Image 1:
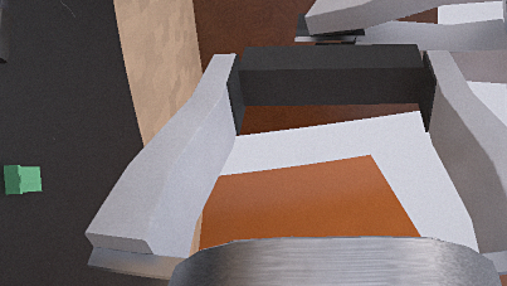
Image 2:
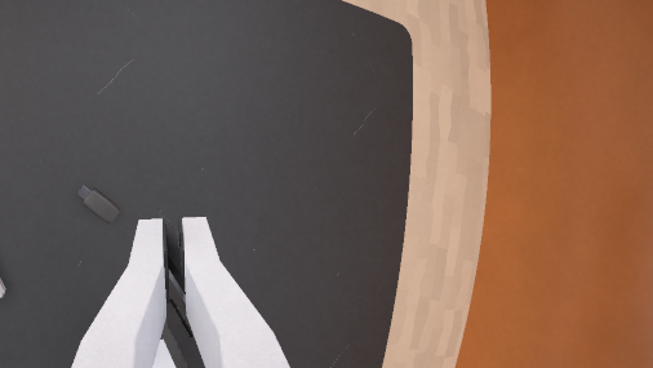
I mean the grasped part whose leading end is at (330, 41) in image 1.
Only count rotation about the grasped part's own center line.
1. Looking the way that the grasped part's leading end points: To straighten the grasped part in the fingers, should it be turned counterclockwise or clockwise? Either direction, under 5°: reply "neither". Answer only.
clockwise
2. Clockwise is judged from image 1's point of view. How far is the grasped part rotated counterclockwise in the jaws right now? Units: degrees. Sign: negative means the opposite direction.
-13.2
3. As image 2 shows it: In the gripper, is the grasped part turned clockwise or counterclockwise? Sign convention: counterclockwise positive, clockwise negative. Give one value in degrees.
13.2
